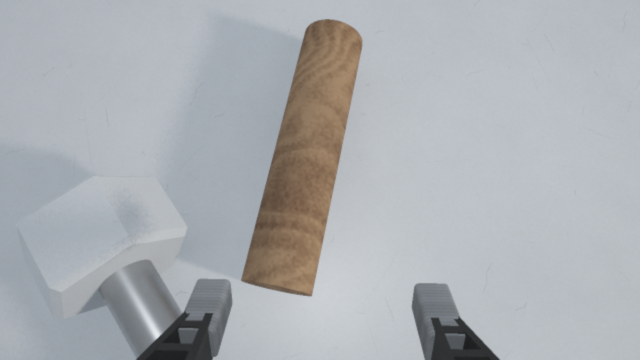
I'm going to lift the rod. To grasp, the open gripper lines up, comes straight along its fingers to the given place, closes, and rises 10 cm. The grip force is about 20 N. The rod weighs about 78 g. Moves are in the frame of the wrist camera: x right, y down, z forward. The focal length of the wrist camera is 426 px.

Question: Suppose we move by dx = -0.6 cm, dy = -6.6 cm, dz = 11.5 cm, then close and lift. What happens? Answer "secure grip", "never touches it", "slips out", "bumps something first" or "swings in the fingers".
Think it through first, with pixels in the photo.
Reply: Open fingertips: [264, 120] and [357, 122]
Their height above the table: 0.9 cm
Way in: clear.
The fingers overlap it by 3.9 cm from their tips.
Width at the pads: 3.6 cm
Once gripped, the pads press on it about 10° from head-on.
Weight: about 78 g
Center of mass: [308, 151]
The pads can hold that.
Answer: secure grip
